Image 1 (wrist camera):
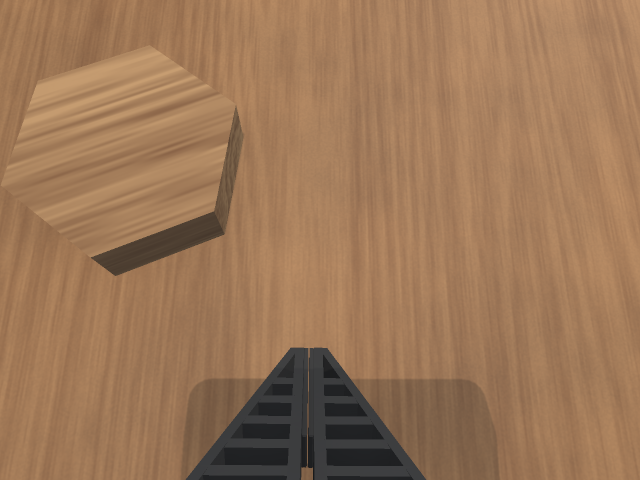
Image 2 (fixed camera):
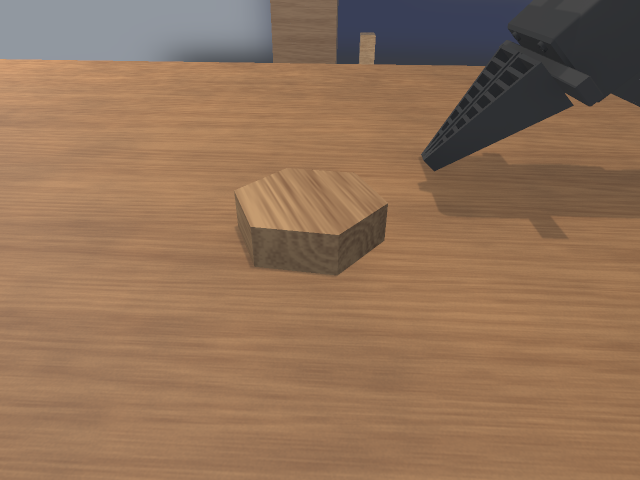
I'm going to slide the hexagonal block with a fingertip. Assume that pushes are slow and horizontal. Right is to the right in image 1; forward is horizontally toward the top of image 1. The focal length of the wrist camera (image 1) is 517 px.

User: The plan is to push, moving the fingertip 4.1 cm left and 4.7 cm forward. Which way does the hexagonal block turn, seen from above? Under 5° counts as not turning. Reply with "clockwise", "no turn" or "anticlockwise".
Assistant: no turn
